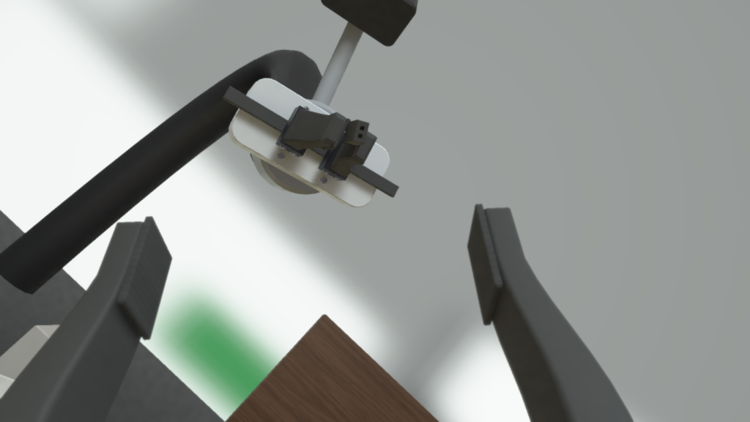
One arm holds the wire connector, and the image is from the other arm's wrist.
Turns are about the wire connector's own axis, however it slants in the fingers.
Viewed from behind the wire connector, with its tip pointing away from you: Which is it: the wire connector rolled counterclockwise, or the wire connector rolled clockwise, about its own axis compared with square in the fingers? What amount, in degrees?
16 deg clockwise

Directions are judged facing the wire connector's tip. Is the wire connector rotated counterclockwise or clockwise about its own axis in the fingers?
counterclockwise

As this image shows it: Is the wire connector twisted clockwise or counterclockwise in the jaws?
counterclockwise
